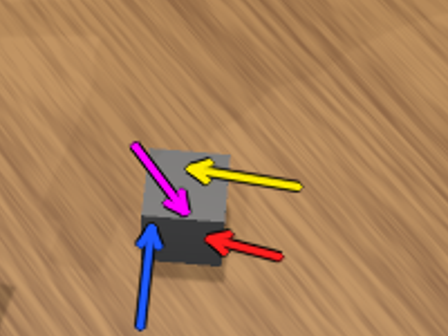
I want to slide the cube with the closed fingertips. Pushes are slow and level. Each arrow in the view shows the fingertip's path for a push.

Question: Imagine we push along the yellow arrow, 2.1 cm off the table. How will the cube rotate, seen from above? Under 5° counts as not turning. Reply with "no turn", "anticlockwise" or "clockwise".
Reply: anticlockwise
